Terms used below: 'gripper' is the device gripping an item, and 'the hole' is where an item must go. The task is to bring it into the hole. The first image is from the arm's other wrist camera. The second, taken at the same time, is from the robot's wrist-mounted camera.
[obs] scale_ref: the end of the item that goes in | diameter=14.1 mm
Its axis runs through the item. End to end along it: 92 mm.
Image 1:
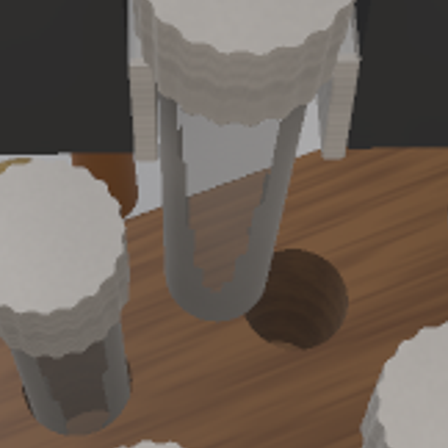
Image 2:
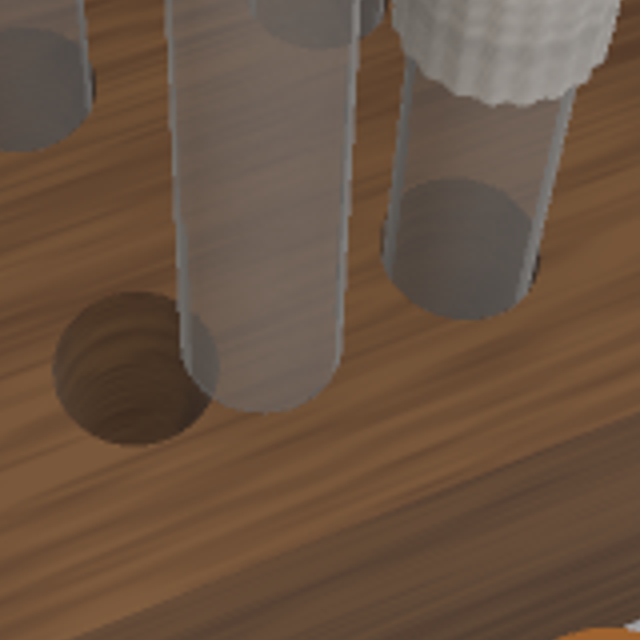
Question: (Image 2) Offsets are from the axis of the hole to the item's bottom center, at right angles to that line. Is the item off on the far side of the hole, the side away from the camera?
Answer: No
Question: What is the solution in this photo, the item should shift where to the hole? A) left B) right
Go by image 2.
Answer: A
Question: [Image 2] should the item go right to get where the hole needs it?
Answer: no
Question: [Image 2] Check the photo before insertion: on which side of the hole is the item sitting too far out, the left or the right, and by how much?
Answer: The right, 11.2 mm
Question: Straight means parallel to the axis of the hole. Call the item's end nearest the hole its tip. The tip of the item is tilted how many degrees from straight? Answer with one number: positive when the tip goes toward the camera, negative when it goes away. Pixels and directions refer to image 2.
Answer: +6°
